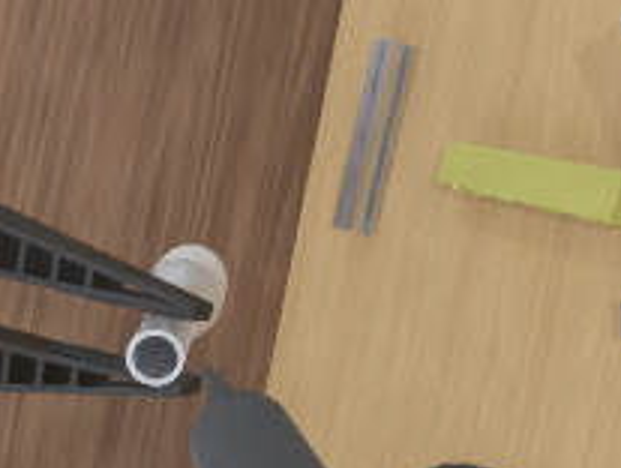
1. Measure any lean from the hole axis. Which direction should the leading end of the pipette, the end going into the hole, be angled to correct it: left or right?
right
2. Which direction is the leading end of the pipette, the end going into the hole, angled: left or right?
left
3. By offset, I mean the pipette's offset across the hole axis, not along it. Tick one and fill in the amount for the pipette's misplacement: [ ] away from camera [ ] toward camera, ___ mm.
Toward camera, 5 mm
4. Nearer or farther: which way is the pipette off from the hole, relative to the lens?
Nearer
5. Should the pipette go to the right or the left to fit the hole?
It should go to the left.
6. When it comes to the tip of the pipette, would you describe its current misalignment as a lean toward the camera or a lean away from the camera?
Away
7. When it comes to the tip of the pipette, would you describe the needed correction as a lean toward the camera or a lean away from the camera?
Toward
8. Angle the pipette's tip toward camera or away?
toward
